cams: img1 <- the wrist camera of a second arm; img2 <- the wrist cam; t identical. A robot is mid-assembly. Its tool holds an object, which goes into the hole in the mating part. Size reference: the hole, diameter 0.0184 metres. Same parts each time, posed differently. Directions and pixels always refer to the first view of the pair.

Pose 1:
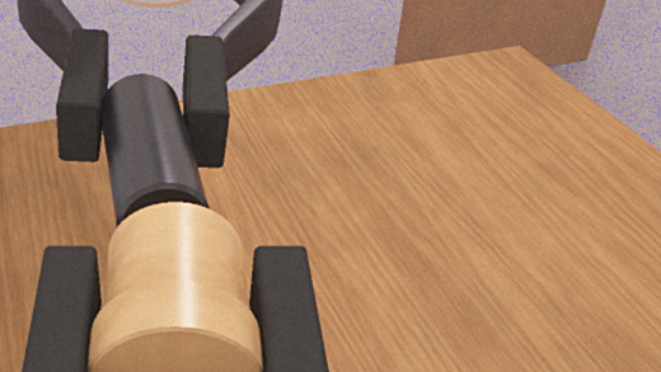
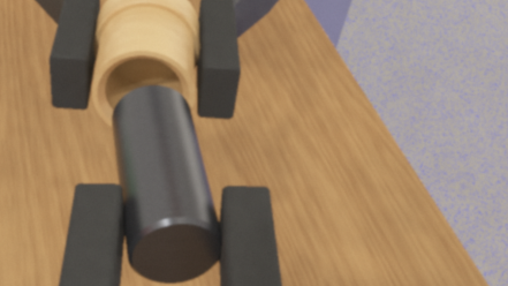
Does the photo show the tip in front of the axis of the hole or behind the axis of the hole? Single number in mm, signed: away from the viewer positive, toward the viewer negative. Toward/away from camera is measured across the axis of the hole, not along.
0
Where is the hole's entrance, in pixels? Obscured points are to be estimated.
(175, 255)
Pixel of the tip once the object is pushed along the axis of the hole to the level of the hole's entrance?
(163, 253)

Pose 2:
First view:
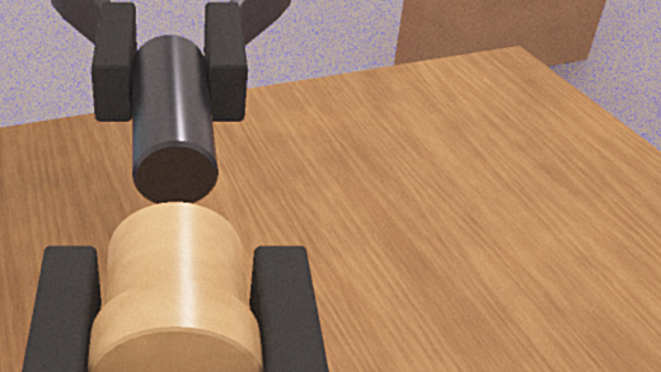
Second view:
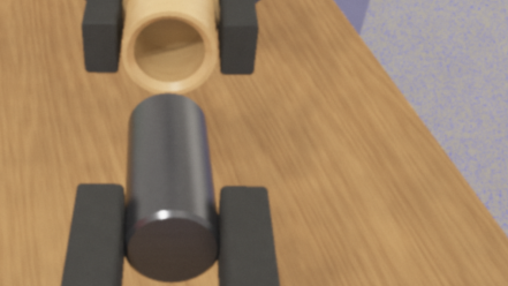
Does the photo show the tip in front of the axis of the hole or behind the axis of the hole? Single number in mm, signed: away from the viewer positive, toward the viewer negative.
2
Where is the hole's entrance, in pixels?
(175, 255)
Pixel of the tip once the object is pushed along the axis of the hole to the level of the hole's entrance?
(175, 264)

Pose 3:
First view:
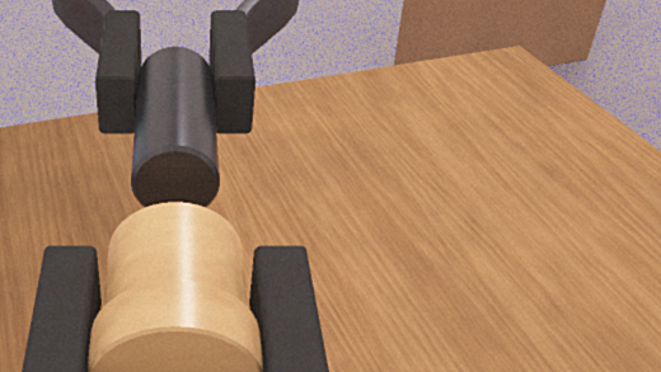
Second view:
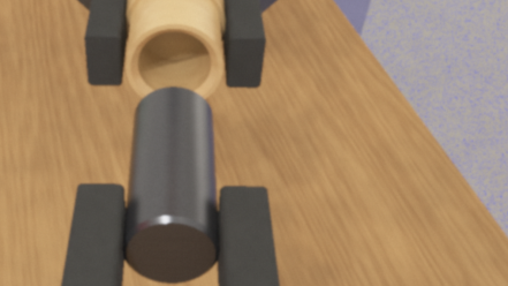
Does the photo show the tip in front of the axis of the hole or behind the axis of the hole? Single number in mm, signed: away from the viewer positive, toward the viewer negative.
0
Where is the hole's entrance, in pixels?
(175, 255)
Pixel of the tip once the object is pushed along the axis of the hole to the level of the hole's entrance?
(175, 255)

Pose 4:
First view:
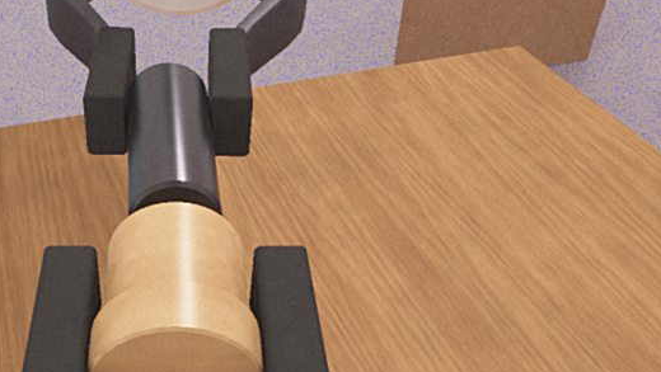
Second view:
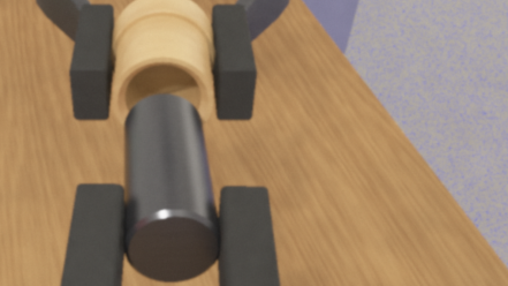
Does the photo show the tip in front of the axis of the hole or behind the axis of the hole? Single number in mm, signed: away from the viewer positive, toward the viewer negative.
0
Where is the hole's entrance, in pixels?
(175, 255)
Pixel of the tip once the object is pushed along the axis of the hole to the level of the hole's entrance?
(175, 255)

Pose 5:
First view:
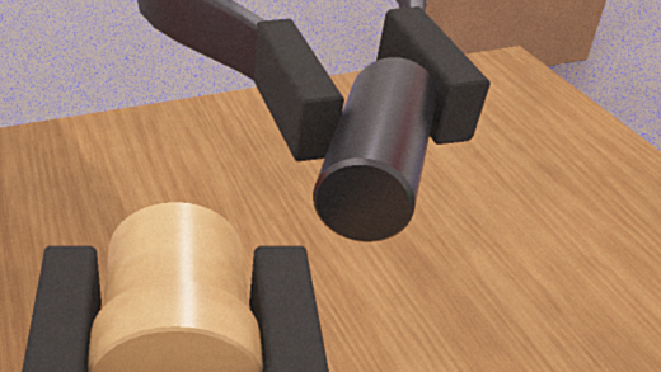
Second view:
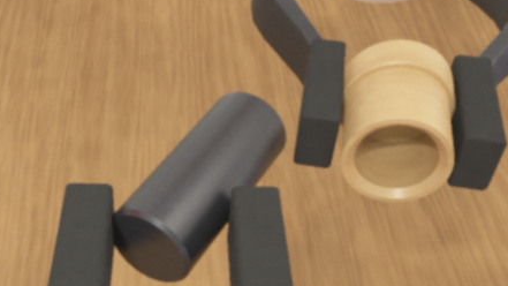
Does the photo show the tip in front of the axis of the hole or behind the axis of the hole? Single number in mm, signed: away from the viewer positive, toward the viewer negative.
-2
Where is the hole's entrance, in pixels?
(175, 255)
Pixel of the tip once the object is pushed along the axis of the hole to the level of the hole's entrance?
(366, 220)
